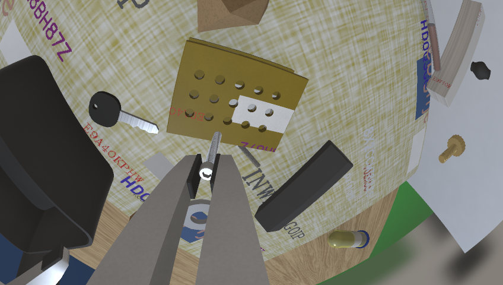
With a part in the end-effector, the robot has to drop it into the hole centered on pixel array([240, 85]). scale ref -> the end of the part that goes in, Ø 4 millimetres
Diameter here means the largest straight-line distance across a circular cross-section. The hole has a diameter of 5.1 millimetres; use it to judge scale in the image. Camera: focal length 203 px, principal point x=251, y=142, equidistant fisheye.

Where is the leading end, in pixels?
x=217, y=134
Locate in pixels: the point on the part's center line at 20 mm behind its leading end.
x=212, y=155
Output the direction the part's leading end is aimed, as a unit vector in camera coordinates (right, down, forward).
[-0.02, -0.46, 0.89]
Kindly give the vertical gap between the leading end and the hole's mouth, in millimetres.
12.2
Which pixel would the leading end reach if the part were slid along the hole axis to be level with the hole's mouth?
x=216, y=123
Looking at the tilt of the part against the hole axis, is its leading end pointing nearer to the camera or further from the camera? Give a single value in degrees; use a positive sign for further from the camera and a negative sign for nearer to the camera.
9
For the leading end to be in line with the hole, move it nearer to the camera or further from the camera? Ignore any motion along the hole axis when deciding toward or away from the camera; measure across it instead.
Nearer
